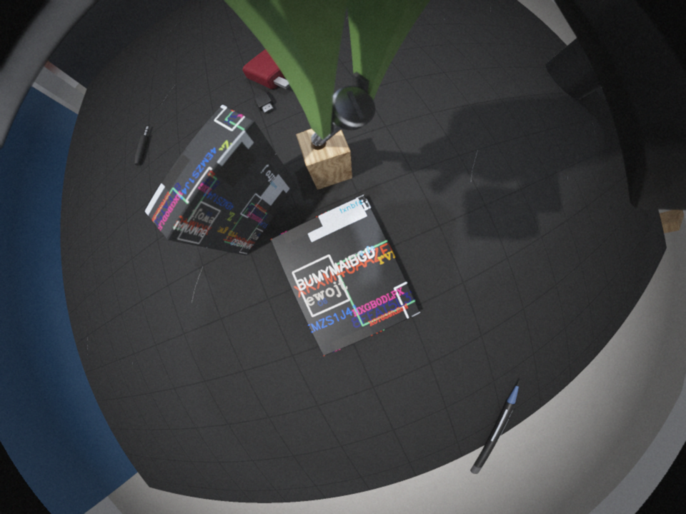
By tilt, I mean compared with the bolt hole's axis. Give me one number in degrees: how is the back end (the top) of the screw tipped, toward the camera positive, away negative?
+25°
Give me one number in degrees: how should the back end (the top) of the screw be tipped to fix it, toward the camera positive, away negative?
-25°
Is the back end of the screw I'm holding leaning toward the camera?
Yes.
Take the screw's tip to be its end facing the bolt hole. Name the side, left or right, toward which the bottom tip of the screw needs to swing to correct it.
right
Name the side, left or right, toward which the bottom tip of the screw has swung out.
left
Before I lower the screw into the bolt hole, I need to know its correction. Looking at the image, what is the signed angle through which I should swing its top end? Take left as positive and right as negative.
15°
